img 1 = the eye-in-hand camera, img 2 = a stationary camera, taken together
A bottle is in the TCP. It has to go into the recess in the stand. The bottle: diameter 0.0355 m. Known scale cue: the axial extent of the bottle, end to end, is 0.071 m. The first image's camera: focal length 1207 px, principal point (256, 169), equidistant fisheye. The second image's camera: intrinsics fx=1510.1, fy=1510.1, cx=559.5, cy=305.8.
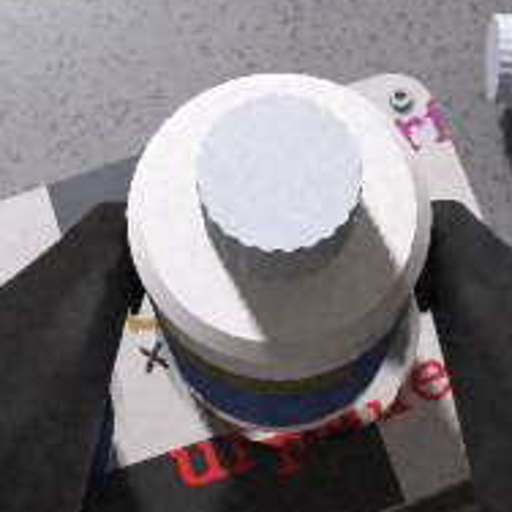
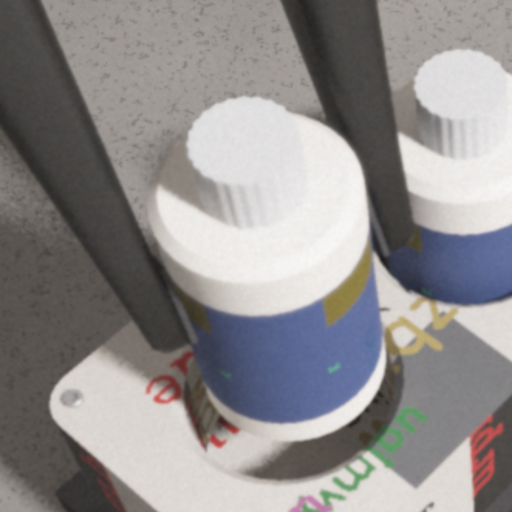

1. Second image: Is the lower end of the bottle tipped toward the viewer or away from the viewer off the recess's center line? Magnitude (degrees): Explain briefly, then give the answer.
Lower end at (295, 365)
50 mm back along its center line: (261, 217)
If it were straight, that would be at (258, 212)
The difference has a component of 5.7 px toward the viewer
At about 4.67 px/mm, that's 5.7 / 4.67 = 1.2 mm
Its top leans asin(1.2 / 50) = 1° that way, so its lower end points away from the viewer
Answer: 1° away
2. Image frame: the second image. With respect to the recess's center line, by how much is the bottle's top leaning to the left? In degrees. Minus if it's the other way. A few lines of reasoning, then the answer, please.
Lower end at (295, 365)
50 mm back along its center line: (261, 217)
If it were straight, that would be at (258, 212)
The difference has a component of 1.3 px to the right
At about 5.99 px/mm, that's 1.3 / 5.99 = 0.2 mm
Its top leans asin(0.2 / 50) = 0° that way
Answer: 0
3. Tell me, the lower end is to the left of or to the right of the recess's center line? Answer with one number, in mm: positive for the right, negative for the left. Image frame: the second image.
2.1
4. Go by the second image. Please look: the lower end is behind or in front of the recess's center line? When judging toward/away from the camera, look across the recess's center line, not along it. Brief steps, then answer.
The second image: lower end at (295, 365), recess at (288, 381)
The first image: lower end at (279, 325), recess at (294, 317)
Let g be the gap along the axis, d the offset away from the second image's camera, and s the offset to the right in the second image
s ≈ 2.1 mm
In the second image it looks 2.7 mm out along the axis: 0.53 g + 0.85 d - 0.01 s = 2.7
In the first image it looks -1.3 mm out along the axis: 0.21 g - 0.96 d + 0.17 s = -1.3
Solving: g = 1.8 mm, d = 2.1 mm
Answer: Behind
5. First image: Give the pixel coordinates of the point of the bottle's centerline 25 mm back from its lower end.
(279, 284)
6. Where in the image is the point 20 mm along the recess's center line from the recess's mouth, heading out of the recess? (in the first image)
(296, 289)
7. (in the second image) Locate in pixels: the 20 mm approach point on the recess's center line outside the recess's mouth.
(274, 326)
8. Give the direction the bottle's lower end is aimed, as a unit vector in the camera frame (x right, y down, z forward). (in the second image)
[-0.03, 0.53, 0.84]
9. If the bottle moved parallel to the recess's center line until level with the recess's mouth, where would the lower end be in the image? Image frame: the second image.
(296, 369)
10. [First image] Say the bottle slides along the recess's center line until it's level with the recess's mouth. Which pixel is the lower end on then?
(279, 327)
